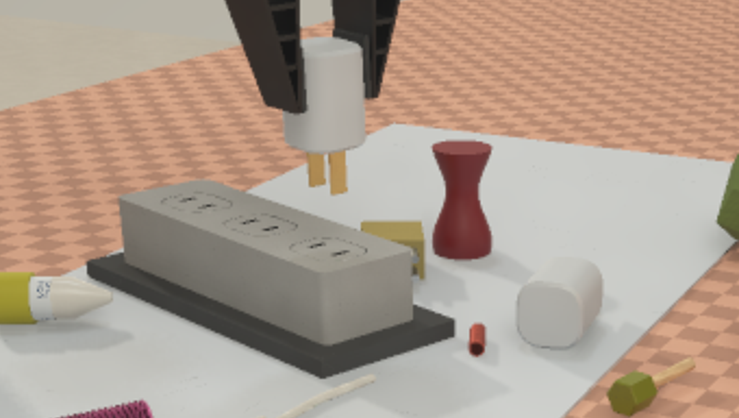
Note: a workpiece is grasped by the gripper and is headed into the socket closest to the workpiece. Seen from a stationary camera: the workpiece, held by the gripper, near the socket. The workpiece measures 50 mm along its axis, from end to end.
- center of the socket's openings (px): [328, 249]
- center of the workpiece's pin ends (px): [328, 189]
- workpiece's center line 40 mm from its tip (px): [321, 73]
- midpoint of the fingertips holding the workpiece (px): [322, 101]
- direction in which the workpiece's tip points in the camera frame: [-0.01, 0.87, 0.50]
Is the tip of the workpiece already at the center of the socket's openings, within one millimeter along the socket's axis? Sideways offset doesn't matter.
no
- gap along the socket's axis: 21.4 mm
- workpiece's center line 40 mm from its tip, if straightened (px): [323, 73]
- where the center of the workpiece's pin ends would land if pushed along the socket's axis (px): [330, 248]
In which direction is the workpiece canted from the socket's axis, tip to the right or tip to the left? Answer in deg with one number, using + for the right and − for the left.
0.8
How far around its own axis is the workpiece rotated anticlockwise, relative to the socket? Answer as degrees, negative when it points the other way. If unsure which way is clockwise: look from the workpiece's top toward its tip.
-2.2
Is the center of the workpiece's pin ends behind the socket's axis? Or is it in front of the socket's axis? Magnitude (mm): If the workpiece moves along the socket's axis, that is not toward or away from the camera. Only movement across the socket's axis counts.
Can't tell exactly from this view: probably between 8.0 mm in front and 4.0 mm behind. A closer look or another angle would help.
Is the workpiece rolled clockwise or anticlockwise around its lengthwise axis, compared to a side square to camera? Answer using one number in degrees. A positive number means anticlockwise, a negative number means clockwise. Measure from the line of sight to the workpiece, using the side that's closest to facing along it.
35.7
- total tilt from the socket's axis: 1.6°
